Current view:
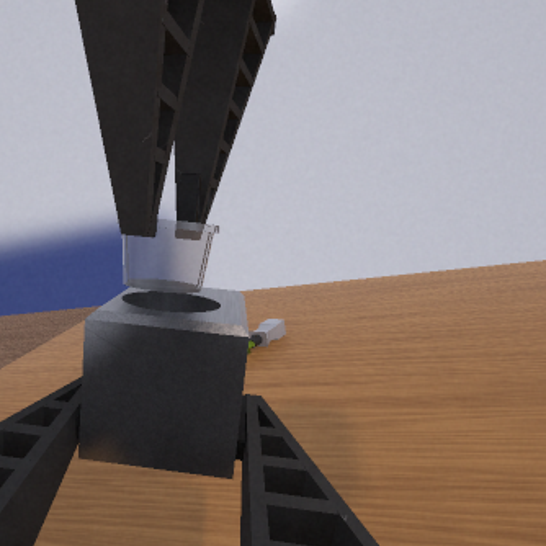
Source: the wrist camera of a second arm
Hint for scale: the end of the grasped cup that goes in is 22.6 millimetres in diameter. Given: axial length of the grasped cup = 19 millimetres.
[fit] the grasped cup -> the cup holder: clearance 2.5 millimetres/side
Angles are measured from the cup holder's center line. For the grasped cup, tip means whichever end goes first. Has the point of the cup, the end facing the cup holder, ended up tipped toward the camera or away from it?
Toward the camera
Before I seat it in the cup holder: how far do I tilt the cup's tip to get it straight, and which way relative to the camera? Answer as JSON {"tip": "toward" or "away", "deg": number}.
{"tip": "away", "deg": 3}
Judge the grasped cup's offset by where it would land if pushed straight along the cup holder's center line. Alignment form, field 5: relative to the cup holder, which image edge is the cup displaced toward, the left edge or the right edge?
Left edge
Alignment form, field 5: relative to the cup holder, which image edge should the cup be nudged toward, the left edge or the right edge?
Right edge
